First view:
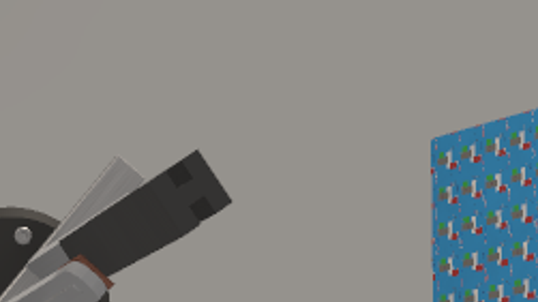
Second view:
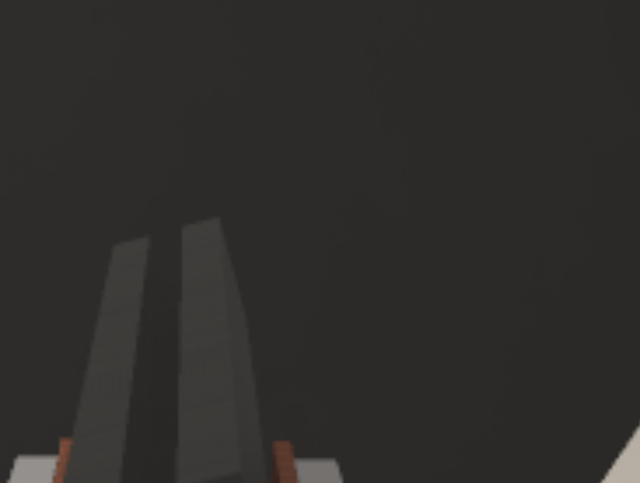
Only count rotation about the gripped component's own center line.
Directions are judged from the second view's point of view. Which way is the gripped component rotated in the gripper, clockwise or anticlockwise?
anticlockwise

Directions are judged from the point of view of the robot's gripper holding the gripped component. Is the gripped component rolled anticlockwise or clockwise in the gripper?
anticlockwise

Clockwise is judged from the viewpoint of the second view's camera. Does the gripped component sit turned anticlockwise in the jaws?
yes
